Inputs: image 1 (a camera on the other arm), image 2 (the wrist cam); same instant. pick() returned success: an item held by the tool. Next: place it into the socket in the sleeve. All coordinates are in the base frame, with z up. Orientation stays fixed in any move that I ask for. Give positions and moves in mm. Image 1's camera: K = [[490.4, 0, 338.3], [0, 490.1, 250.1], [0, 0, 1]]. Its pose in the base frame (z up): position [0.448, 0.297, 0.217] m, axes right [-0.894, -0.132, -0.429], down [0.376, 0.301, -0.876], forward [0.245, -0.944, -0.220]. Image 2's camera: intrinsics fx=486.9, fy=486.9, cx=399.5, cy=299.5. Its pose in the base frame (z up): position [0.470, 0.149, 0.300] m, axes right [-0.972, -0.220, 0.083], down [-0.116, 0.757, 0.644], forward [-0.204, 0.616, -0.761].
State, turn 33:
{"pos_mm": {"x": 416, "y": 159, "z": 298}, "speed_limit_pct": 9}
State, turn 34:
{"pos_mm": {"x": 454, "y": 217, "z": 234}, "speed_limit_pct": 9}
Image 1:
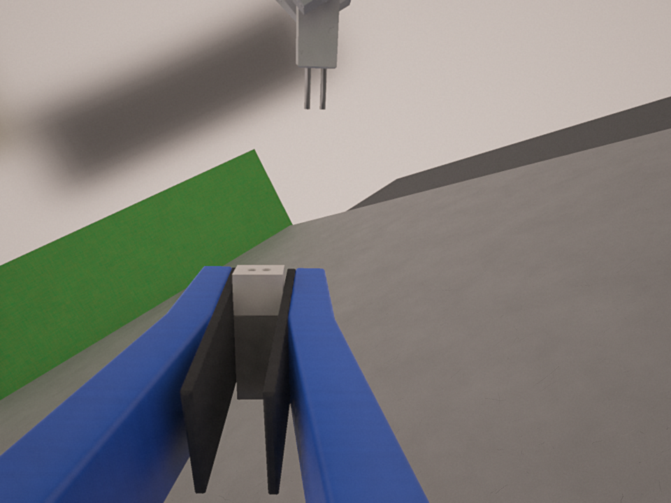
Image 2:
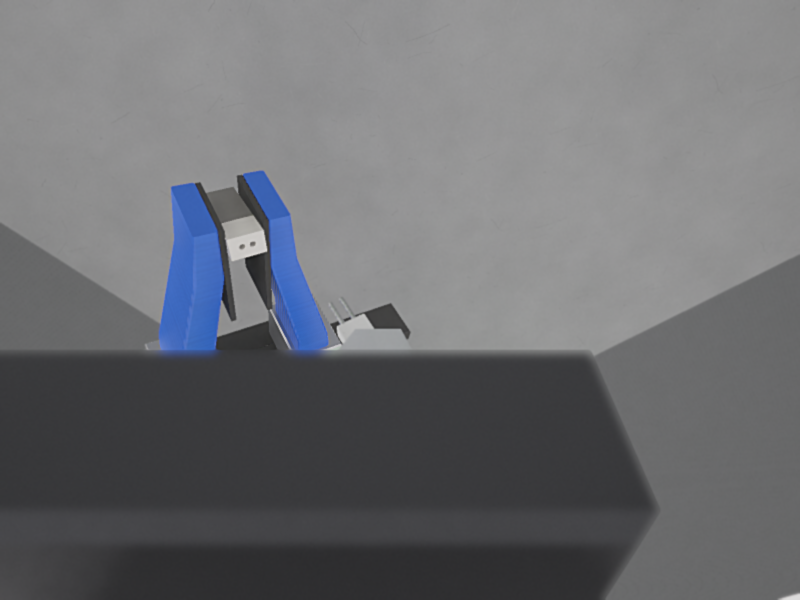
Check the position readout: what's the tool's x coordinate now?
454
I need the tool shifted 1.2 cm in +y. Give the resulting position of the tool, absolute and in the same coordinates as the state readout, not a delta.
{"x": 454, "y": 229, "z": 234}
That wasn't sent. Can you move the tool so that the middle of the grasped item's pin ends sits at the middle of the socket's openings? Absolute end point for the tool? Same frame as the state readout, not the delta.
{"x": 475, "y": 220, "z": 214}
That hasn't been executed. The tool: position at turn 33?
{"x": 416, "y": 159, "z": 298}
